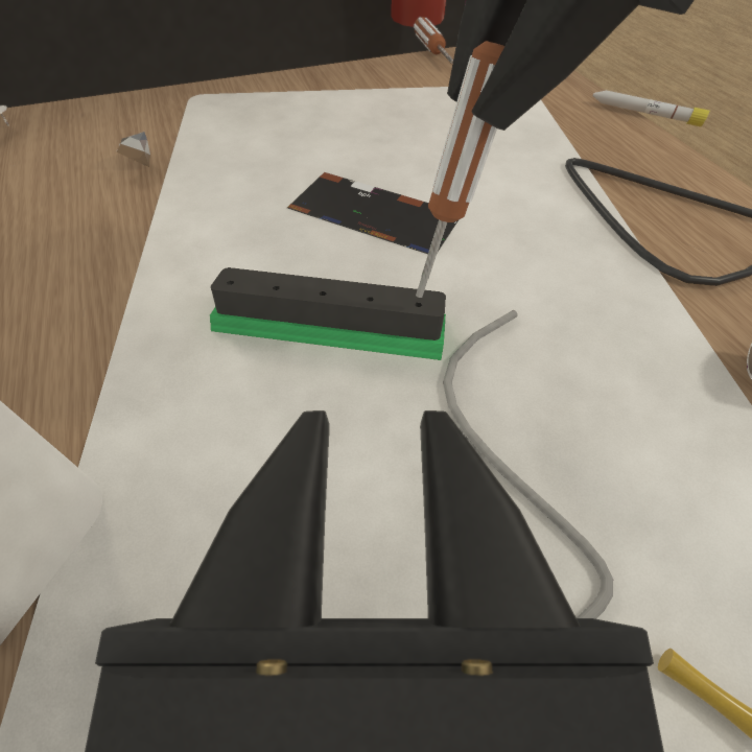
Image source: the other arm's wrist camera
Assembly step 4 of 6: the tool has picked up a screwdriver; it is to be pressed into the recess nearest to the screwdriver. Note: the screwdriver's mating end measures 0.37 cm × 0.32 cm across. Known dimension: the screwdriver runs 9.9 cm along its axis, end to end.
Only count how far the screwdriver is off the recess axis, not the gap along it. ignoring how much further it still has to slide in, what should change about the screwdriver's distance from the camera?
make it farther

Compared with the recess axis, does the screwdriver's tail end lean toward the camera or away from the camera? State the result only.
Away
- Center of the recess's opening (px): x=418, y=304
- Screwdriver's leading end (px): x=418, y=296
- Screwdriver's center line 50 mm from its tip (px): x=452, y=190
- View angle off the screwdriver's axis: 61 degrees
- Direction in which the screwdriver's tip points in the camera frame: [-0.21, 0.74, 0.64]
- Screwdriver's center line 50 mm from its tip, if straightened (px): x=431, y=191
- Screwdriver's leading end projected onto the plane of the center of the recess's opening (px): x=417, y=309
